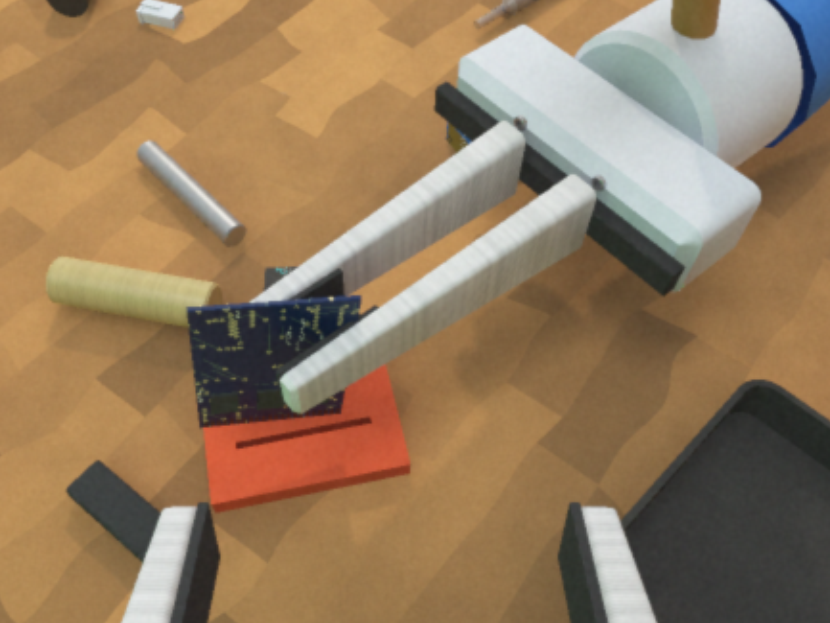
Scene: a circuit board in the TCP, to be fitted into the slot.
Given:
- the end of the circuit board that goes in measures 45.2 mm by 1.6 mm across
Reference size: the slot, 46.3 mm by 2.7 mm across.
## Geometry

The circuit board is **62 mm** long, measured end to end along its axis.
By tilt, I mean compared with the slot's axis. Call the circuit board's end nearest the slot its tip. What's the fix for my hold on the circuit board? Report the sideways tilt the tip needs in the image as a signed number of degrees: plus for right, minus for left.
8°

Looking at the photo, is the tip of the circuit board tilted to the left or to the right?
To the left.

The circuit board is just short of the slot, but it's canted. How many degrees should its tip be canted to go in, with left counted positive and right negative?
-8°

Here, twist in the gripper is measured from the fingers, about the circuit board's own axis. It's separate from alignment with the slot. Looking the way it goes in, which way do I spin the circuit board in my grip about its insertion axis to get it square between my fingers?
Counterclockwise

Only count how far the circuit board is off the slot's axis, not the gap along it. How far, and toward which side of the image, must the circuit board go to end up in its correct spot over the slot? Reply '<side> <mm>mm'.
right 9.4mm

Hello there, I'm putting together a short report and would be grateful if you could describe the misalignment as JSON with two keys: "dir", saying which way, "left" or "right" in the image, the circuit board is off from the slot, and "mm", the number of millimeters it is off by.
{"dir": "left", "mm": 9.4}
